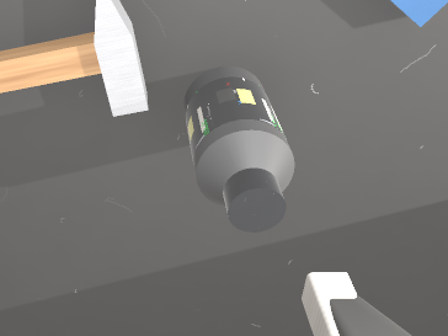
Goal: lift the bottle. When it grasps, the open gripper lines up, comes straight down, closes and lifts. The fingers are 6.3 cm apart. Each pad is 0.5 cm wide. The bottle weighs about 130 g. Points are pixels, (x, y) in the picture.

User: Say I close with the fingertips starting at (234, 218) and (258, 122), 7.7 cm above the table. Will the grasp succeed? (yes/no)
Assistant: yes
